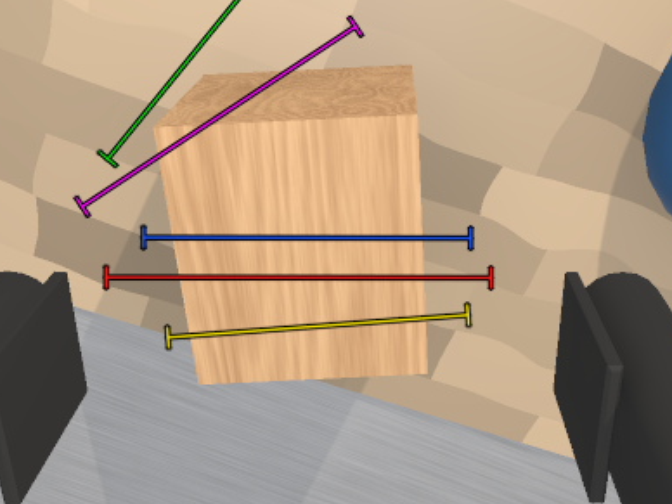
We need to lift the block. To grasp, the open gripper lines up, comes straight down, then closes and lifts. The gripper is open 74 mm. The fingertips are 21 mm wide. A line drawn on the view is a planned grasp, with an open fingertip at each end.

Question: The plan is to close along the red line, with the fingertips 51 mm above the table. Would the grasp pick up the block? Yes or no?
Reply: No
